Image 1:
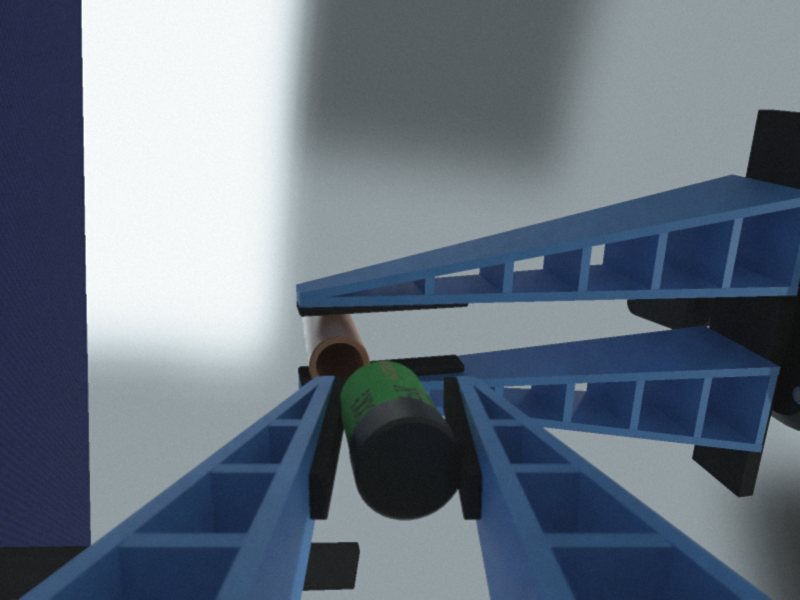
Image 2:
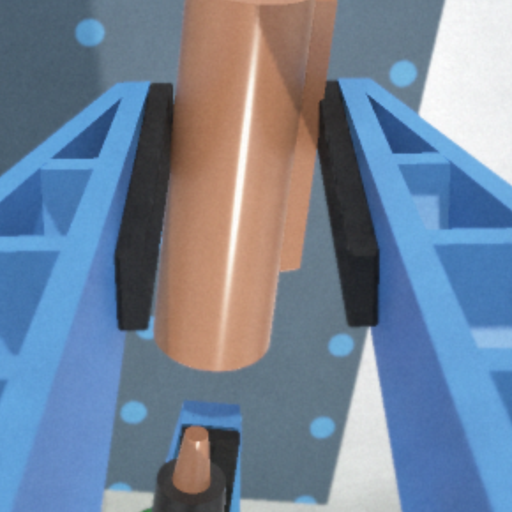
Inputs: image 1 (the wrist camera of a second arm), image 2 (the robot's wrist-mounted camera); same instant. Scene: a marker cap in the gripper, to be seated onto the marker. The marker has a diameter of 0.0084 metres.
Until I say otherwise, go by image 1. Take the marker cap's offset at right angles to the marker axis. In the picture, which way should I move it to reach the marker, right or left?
right
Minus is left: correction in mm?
5 mm
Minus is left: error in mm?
-5 mm
